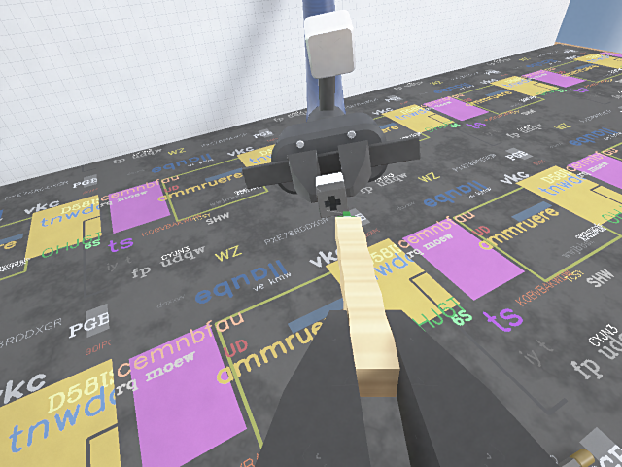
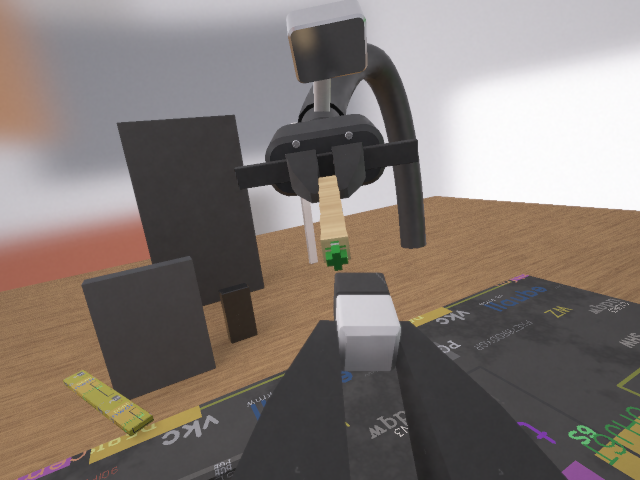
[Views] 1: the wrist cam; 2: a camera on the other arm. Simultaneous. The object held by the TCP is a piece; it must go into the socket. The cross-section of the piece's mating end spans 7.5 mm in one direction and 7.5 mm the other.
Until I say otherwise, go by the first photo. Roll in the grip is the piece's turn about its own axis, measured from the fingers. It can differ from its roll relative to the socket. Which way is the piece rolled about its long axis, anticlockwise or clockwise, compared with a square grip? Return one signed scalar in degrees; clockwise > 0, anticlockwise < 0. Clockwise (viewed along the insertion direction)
0.0
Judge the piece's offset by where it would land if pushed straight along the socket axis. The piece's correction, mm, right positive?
-4.9 mm
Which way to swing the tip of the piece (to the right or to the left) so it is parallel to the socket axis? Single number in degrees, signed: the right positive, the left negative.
0.0
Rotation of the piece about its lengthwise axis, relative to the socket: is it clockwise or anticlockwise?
clockwise
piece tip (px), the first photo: [345, 219]
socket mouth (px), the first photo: [332, 203]
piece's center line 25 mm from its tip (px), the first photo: [351, 247]
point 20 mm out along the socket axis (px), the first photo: [334, 221]
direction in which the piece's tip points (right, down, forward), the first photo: [0.01, -0.46, 0.89]
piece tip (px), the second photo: [337, 261]
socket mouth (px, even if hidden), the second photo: [357, 292]
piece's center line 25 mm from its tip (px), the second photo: [333, 230]
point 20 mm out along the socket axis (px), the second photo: [351, 257]
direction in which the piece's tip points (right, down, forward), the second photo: [0.02, 0.46, -0.89]
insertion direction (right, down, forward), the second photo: [0.02, 0.46, -0.89]
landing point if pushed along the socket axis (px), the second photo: [341, 294]
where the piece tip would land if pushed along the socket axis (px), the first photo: [342, 202]
